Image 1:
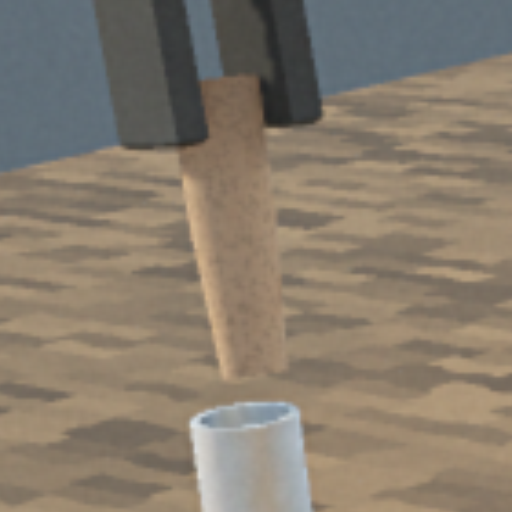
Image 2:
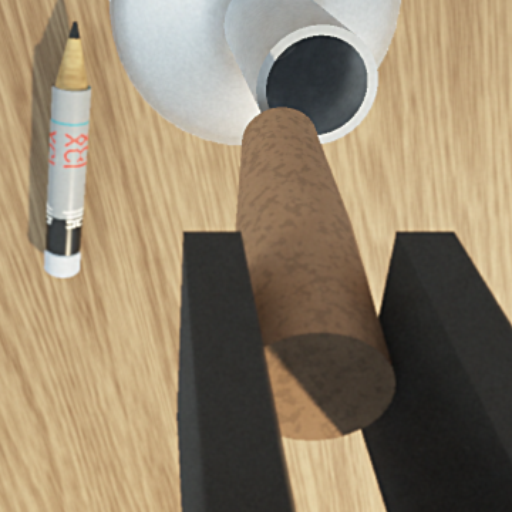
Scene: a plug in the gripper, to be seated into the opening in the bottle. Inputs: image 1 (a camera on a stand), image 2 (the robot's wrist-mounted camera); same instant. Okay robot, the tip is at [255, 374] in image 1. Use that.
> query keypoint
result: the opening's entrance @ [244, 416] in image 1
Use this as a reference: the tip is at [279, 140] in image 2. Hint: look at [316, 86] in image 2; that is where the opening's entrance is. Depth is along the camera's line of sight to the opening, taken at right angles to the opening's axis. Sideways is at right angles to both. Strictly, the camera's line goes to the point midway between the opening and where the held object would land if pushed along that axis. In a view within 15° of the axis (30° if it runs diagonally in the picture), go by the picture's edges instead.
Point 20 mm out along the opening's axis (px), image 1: [227, 286]
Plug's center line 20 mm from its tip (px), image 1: [236, 243]
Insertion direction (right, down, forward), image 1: [0.08, 0.95, 0.30]
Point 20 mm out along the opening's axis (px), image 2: [352, 132]
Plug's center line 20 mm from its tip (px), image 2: [291, 228]
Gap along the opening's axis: 4 mm
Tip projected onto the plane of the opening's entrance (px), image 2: [274, 131]
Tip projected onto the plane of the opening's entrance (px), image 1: [259, 402]
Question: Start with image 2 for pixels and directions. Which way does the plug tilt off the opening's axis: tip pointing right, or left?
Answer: Right
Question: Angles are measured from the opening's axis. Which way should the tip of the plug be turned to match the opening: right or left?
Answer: Left
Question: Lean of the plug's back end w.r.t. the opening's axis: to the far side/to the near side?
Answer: Far side
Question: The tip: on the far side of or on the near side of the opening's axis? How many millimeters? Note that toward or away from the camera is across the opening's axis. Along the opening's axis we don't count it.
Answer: 2 mm to the far side
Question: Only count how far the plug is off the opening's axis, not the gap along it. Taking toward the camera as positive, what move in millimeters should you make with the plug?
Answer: 2 mm
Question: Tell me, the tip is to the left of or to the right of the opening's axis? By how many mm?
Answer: 8 mm left
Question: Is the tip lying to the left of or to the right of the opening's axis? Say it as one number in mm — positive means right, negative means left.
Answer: -8
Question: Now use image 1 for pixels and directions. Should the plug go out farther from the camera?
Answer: No
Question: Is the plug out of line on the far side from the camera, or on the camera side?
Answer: On the far side from the camera, 8 mm.
